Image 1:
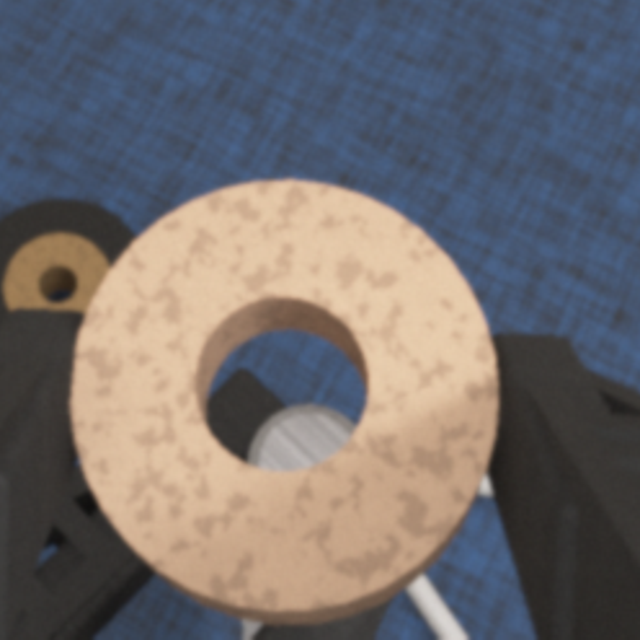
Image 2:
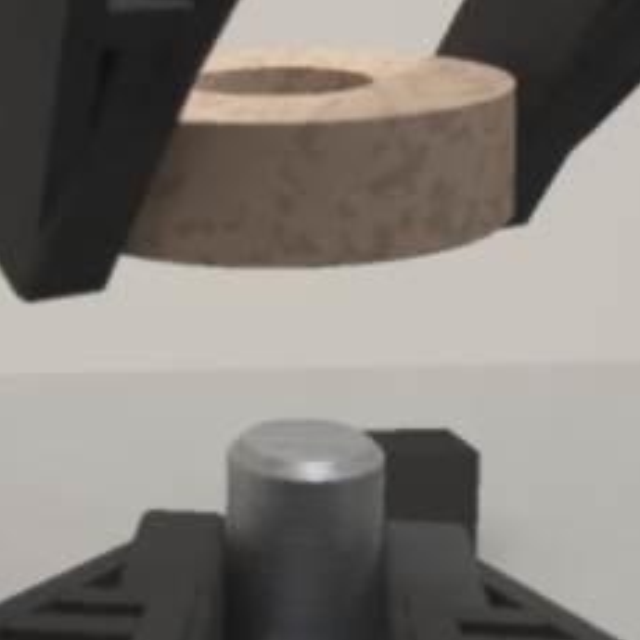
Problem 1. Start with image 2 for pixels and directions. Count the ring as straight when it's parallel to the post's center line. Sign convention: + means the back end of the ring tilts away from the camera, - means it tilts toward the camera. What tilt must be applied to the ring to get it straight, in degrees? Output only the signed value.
+2
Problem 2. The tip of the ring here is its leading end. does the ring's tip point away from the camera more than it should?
yes
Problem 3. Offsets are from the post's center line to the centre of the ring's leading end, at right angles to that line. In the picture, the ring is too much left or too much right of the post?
Too much left
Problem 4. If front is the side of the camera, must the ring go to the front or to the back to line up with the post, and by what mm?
To the back, 0.9 mm.
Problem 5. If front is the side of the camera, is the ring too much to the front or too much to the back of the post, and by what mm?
Too much to the front, 0.9 mm.
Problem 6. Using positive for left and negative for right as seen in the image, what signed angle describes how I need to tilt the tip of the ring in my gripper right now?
2°
